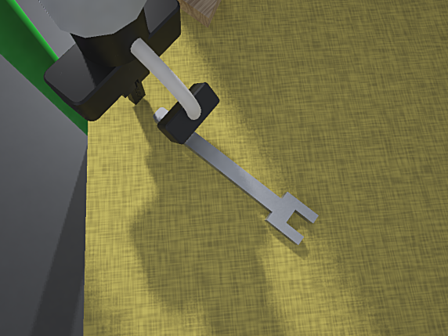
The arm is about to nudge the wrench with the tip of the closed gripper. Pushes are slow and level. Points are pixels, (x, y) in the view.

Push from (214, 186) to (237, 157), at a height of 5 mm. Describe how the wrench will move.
It slides, and turns clockwise by about 20° (seen from above).
